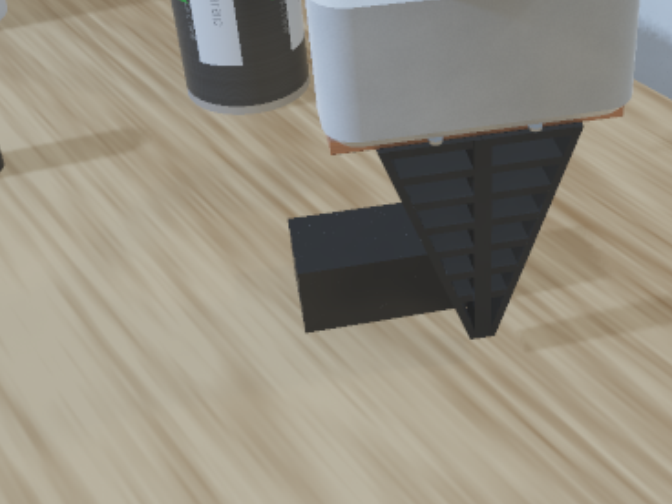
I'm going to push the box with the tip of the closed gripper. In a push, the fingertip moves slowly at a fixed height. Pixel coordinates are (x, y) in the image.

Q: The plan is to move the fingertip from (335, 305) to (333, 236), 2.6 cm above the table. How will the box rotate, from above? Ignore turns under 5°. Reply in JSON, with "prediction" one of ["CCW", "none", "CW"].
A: {"prediction": "CW"}
